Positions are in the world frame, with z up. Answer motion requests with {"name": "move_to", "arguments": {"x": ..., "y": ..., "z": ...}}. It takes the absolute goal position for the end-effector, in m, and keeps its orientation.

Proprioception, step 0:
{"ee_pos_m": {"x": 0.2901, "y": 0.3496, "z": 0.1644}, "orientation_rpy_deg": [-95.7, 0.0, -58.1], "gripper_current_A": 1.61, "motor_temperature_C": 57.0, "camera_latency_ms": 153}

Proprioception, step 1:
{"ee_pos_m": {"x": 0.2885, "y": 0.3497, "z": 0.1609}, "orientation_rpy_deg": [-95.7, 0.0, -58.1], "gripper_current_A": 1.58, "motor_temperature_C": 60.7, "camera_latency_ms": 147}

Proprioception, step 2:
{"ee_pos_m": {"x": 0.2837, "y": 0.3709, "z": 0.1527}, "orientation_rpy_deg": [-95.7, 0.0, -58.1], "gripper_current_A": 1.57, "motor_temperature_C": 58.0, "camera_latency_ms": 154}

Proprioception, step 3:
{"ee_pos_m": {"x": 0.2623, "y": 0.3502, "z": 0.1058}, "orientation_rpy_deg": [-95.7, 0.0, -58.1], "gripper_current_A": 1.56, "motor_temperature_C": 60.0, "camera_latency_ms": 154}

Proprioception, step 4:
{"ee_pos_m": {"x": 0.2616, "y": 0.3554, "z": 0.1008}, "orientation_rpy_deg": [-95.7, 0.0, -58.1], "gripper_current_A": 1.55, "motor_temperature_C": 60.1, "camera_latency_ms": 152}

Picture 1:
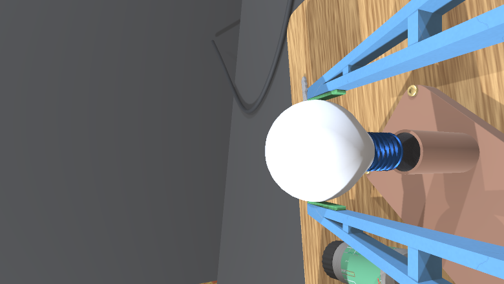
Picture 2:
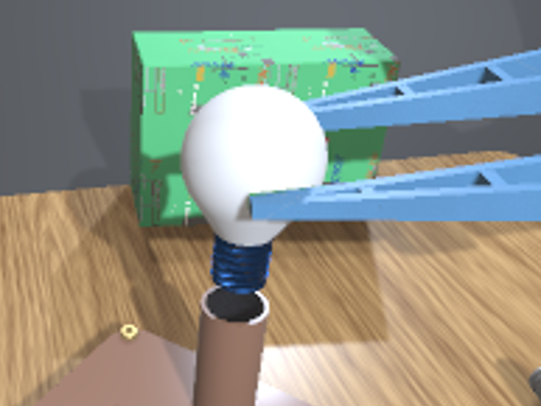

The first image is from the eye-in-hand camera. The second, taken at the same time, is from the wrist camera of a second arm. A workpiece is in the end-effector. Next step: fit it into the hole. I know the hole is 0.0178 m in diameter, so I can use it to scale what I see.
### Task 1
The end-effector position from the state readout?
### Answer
{"x": 0.2616, "y": 0.3554, "z": 0.1008}

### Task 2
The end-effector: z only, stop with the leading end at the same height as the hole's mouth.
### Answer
{"name": "move_to", "arguments": {"x": 0.2616, "y": 0.3554, "z": 0.0912}}
